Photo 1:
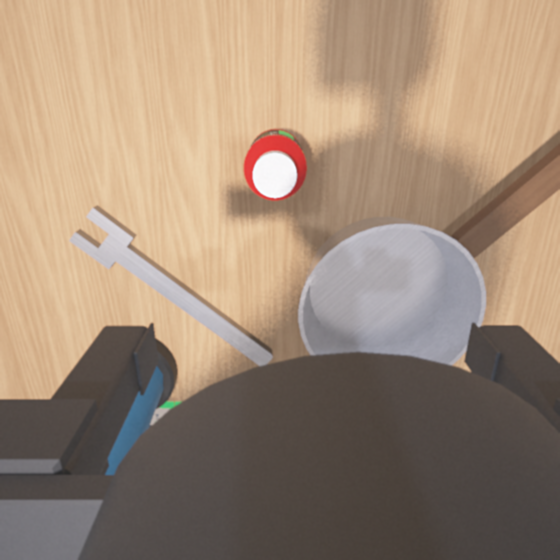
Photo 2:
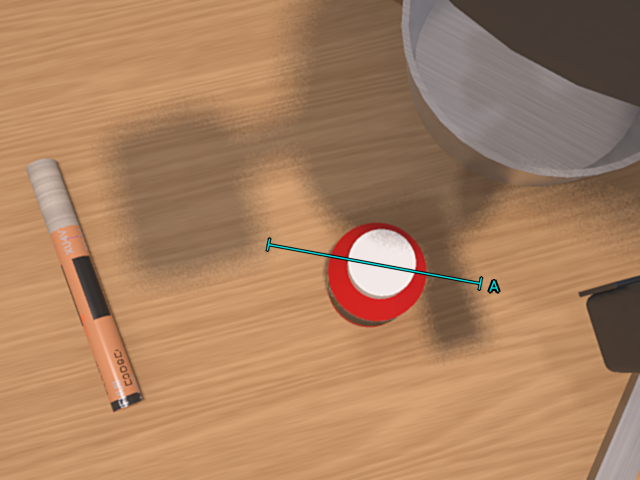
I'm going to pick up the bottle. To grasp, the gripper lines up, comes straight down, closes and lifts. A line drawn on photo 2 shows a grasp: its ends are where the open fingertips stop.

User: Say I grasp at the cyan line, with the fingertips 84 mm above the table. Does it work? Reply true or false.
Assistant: true

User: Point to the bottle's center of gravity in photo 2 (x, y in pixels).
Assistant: (373, 277)
